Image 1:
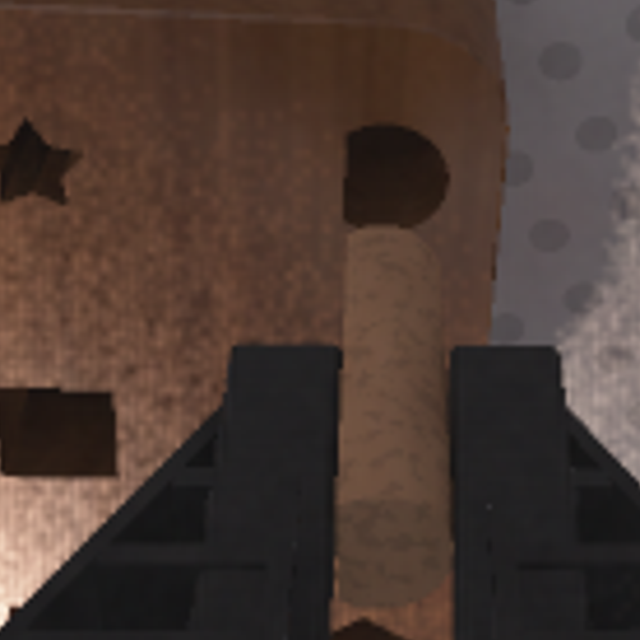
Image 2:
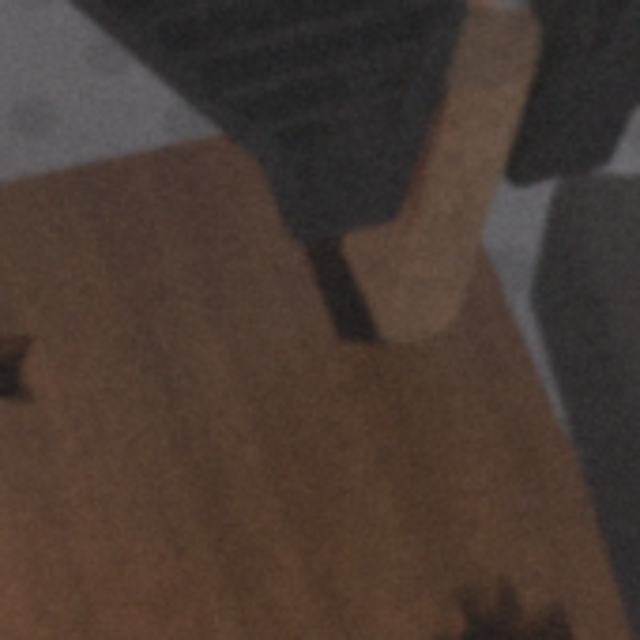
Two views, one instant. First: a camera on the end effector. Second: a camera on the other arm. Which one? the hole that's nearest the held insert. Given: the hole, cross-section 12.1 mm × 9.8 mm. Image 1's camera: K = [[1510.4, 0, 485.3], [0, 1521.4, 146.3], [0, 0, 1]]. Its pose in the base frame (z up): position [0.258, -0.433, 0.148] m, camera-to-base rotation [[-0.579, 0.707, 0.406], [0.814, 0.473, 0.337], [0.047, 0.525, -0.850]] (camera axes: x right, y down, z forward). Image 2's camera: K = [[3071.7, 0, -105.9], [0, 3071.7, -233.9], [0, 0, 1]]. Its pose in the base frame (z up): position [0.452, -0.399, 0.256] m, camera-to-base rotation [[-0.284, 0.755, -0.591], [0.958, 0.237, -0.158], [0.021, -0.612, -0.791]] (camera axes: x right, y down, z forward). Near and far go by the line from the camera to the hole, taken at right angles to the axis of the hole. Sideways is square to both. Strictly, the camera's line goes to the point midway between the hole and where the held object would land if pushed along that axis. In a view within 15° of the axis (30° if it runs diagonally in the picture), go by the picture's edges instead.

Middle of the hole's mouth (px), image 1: [384, 179]
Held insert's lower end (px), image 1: [381, 275]
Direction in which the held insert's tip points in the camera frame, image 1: [-0.06, -0.49, 0.87]
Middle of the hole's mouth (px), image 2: [361, 278]
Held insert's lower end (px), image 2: [397, 283]
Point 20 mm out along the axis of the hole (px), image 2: [397, 155]
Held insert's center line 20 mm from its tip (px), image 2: [434, 144]
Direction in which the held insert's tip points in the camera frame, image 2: [-0.02, 0.65, 0.76]
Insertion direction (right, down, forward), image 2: [-0.02, 0.61, 0.79]
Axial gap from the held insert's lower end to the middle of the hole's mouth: 8.2 mm
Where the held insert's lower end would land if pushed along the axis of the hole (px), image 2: [382, 331]
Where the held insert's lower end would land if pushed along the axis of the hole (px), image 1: [382, 223]
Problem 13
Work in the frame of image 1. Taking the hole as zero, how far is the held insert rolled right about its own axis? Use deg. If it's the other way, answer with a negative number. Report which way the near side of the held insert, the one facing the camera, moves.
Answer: -2
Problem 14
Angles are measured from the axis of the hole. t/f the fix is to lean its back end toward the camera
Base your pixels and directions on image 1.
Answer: false
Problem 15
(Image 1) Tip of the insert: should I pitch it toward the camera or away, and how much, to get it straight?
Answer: Toward, 3°
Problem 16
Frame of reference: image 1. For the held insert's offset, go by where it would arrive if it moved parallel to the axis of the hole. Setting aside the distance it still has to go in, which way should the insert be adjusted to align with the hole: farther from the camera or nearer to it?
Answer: Nearer
